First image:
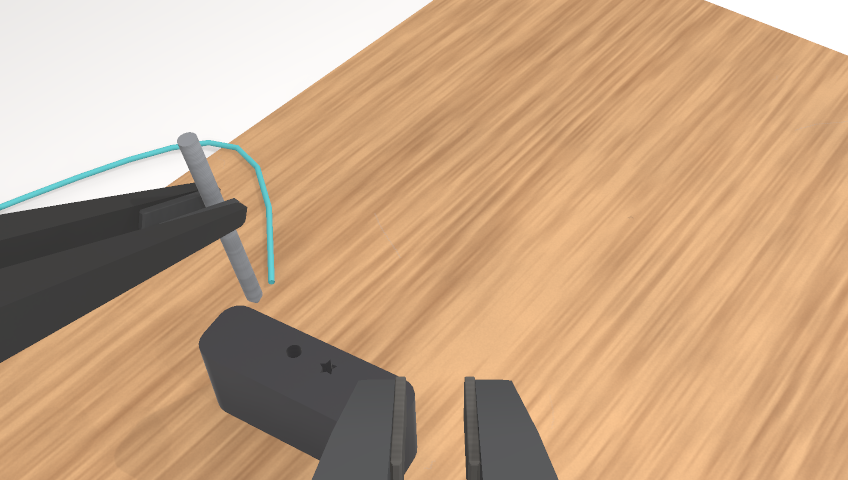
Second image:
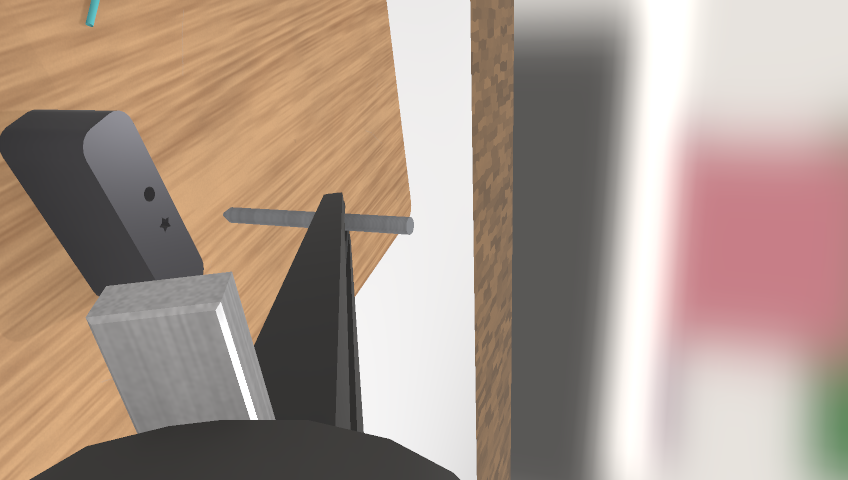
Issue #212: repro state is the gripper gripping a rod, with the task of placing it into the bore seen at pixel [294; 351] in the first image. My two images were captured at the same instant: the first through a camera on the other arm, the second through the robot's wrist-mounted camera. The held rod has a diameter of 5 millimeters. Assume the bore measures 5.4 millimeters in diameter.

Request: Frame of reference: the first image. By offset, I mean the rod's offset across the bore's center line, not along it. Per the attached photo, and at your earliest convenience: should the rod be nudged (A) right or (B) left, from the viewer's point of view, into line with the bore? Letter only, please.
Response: A
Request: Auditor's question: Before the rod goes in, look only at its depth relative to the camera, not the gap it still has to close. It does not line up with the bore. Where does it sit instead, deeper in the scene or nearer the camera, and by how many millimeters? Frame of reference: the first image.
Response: Nearer the camera, 6 mm
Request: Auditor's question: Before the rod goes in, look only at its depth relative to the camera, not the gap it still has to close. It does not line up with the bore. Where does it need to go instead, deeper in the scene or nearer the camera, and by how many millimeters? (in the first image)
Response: Deeper in the scene, 6 mm
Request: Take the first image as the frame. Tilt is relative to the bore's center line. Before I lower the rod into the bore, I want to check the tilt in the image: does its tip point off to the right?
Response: Yes
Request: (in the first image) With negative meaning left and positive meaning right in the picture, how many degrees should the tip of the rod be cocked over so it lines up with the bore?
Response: -6°
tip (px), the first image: x=256, y=301
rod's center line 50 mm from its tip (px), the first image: x=207, y=185
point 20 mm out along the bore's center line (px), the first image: x=286, y=315
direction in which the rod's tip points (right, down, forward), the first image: [0.11, 0.65, 0.76]
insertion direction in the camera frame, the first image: [0.01, 0.67, 0.74]
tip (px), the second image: x=224, y=214
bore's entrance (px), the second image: x=149, y=194
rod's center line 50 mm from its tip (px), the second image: x=359, y=222
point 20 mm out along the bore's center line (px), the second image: x=197, y=197
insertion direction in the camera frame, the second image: [-0.95, -0.07, 0.31]
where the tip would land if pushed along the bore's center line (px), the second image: x=131, y=207
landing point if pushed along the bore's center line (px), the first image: x=274, y=370
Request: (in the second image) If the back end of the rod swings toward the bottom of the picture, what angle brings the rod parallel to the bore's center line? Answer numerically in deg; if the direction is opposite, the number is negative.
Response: +1
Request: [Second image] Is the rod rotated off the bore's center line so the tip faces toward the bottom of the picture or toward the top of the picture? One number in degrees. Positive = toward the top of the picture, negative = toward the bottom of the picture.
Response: -1
